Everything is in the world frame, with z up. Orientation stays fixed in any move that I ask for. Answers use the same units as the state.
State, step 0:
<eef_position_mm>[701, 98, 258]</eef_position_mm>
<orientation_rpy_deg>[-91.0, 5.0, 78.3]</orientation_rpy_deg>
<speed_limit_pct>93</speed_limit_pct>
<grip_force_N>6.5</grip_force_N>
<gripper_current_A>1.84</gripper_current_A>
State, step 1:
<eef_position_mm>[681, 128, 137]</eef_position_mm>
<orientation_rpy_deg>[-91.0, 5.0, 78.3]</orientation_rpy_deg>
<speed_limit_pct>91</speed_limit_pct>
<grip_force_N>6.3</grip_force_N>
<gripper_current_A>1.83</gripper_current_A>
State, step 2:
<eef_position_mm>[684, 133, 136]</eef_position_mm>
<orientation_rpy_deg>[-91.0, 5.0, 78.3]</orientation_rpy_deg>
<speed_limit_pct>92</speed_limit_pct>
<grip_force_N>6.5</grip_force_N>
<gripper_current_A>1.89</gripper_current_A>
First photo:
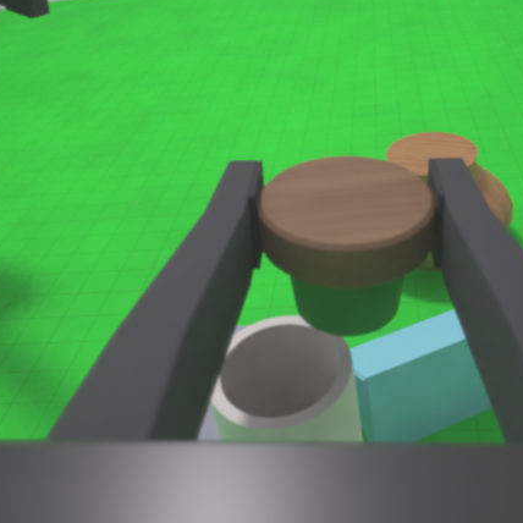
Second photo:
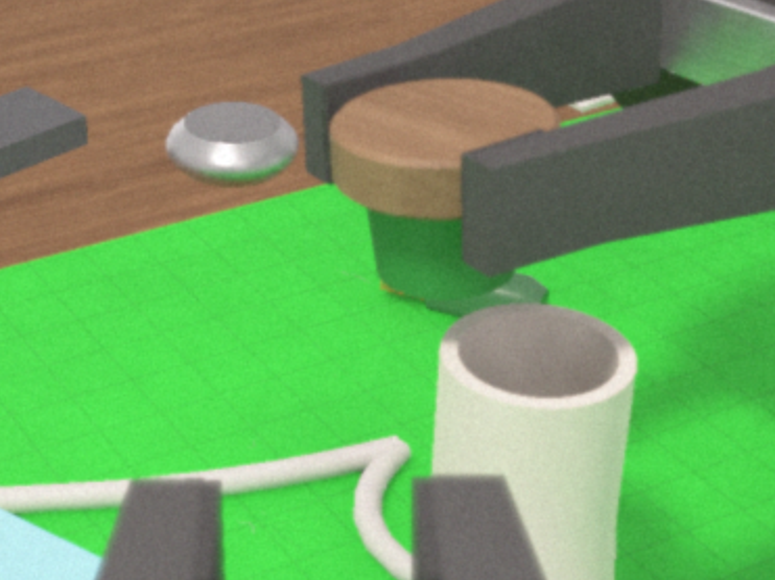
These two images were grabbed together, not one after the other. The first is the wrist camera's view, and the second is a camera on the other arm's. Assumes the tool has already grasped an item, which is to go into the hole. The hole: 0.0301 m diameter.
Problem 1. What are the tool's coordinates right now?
[684, 133, 136]
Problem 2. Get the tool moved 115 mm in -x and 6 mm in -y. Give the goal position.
[569, 127, 136]
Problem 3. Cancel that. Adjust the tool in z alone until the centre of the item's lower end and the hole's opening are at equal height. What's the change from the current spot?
[0, 0, -12]
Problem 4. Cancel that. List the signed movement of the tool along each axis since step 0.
[-17, 35, -122]
